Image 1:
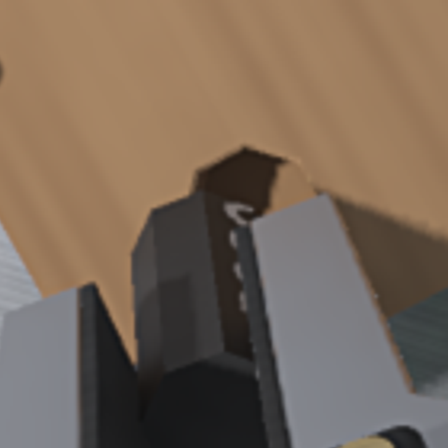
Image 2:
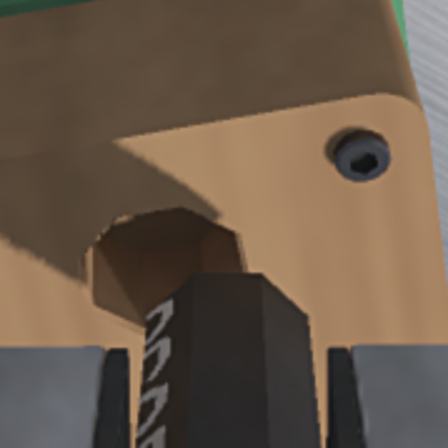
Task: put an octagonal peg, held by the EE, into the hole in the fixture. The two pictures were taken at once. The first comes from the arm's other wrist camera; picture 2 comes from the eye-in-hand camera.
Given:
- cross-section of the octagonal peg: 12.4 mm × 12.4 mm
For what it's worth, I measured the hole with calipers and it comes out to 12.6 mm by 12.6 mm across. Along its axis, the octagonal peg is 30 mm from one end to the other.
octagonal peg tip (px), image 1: (201, 254)
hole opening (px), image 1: (254, 217)
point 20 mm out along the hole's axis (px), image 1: (228, 259)
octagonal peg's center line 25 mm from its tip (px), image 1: (219, 393)
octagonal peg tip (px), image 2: (228, 346)
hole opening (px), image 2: (163, 273)
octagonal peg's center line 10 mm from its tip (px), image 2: (228, 418)
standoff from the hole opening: 9 mm
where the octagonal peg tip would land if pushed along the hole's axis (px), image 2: (218, 265)
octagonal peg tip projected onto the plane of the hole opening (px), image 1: (213, 236)
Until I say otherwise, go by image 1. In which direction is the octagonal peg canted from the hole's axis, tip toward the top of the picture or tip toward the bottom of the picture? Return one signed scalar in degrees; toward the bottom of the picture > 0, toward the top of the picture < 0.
-15.0
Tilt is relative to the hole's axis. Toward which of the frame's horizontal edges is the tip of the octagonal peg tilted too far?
Toward the top edge
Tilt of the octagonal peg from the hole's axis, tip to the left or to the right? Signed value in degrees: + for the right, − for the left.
-11.1
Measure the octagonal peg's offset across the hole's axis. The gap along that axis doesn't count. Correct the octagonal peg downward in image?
No
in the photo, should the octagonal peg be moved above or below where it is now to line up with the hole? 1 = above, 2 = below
1
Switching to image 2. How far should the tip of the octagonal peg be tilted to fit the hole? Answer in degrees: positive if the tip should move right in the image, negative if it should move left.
-3.6°
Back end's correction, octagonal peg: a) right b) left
a
